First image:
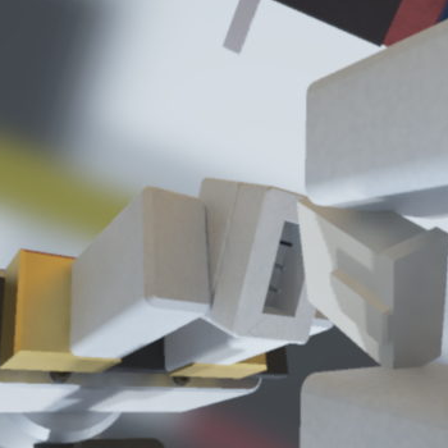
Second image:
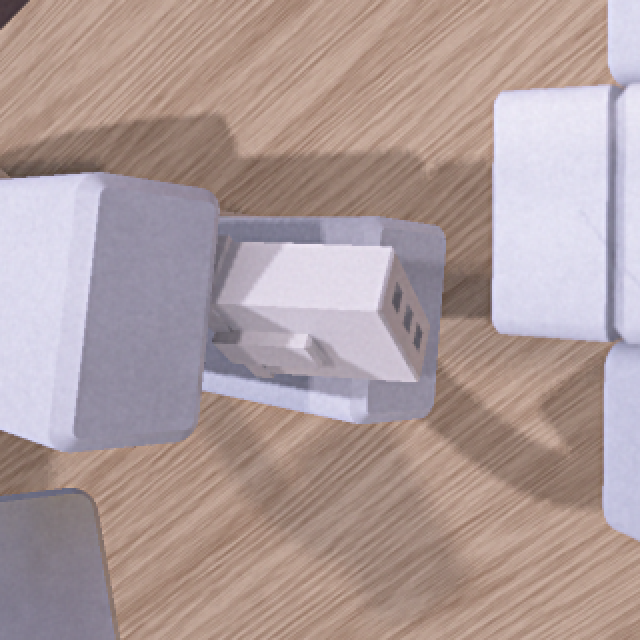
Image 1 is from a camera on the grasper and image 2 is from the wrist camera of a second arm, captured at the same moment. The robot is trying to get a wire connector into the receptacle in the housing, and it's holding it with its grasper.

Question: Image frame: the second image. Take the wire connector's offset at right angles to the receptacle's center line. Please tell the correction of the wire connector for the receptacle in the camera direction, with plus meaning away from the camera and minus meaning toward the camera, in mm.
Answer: -7 mm

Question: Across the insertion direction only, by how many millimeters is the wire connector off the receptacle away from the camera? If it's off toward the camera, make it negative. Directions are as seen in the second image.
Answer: +7 mm

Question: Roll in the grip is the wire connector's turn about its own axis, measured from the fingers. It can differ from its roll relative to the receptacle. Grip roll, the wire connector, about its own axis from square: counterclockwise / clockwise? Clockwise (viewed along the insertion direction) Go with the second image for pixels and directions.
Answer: counterclockwise

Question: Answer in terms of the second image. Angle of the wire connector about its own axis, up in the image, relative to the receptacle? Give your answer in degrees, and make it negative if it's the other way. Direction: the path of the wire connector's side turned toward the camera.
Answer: 34.4

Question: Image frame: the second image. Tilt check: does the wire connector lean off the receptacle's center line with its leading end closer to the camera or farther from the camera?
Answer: farther

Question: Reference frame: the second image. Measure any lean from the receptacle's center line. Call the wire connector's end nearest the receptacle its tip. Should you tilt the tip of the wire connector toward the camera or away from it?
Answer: toward

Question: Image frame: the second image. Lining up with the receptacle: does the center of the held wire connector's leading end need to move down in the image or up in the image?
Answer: up

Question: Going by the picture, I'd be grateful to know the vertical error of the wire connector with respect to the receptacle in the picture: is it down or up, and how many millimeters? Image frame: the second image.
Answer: Down, 10 mm
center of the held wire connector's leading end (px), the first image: [322, 243]
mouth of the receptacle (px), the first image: [289, 270]
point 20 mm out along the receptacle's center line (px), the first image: [373, 298]
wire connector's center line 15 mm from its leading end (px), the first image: [398, 298]
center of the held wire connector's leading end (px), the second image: [408, 318]
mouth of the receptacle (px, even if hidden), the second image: [562, 213]
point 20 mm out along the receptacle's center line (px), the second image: [360, 211]
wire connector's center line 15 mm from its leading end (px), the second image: [265, 311]
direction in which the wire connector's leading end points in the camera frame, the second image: [0.98, 0.03, -0.18]
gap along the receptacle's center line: 19 mm
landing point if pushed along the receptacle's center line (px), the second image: [586, 331]
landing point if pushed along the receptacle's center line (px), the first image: [248, 224]
